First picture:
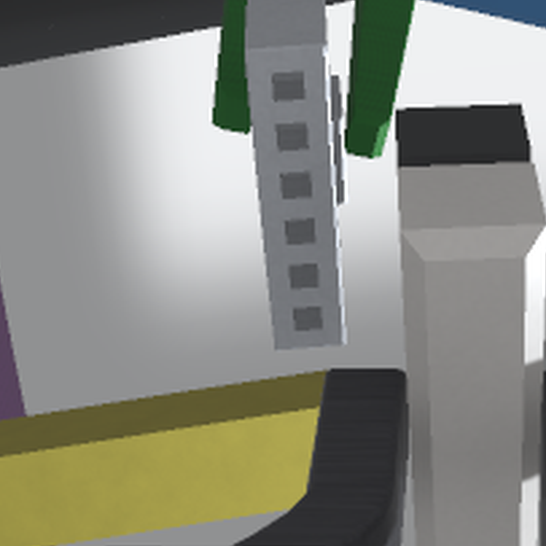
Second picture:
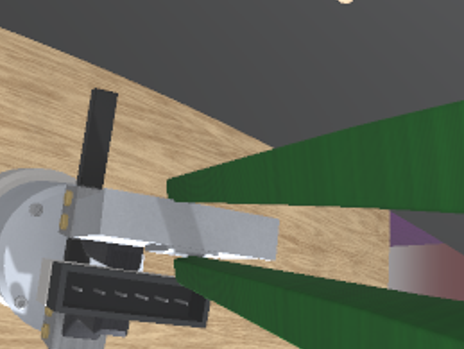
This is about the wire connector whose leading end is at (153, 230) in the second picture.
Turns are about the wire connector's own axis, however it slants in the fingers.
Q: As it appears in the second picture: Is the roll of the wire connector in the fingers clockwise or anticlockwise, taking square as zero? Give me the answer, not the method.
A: Clockwise
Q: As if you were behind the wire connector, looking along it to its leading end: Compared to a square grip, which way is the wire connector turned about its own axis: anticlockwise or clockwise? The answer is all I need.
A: Clockwise
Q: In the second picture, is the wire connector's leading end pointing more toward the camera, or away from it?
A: Away
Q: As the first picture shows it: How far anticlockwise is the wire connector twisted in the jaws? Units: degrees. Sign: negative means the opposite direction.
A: 15
